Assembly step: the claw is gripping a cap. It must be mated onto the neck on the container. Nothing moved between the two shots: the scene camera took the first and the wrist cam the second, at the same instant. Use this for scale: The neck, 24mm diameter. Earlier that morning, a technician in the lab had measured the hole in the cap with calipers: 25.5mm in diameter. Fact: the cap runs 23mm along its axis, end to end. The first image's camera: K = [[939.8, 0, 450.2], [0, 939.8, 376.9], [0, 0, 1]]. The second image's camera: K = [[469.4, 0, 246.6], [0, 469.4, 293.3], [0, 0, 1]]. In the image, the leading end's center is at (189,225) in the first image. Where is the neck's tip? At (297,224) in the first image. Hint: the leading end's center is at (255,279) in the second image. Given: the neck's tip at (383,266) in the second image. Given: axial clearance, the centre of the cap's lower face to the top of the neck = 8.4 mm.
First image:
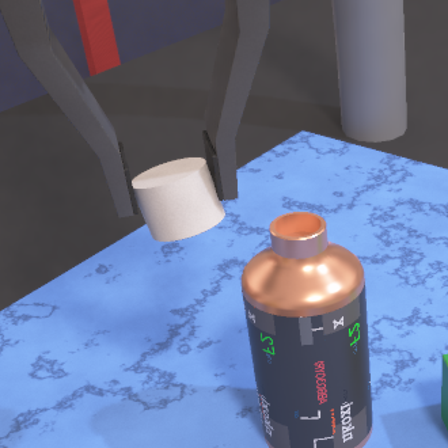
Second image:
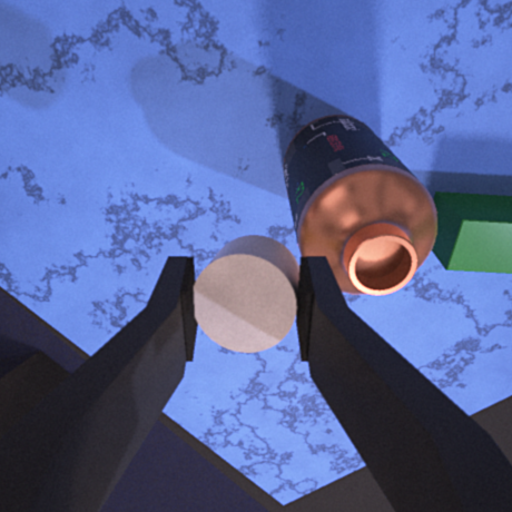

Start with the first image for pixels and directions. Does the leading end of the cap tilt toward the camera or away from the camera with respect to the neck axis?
toward
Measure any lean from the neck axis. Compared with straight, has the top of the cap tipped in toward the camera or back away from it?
It has tipped 10 degrees back away from the camera.
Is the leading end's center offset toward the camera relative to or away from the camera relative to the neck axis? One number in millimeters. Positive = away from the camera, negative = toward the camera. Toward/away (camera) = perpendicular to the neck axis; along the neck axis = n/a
-5.8
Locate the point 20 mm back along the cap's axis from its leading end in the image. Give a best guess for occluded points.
(170,178)
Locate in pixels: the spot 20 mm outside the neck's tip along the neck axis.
(293,181)
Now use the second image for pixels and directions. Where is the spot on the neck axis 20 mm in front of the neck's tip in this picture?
(398,297)
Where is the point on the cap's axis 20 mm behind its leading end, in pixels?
(244,302)
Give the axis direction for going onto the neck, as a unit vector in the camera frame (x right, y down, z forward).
[0.00, -0.53, 0.85]
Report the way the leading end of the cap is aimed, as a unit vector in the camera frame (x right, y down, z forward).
[0.18, -0.36, 0.92]
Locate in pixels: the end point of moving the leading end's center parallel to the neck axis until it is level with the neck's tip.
(255,267)
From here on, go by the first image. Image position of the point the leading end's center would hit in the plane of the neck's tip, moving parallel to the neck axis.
(192,243)
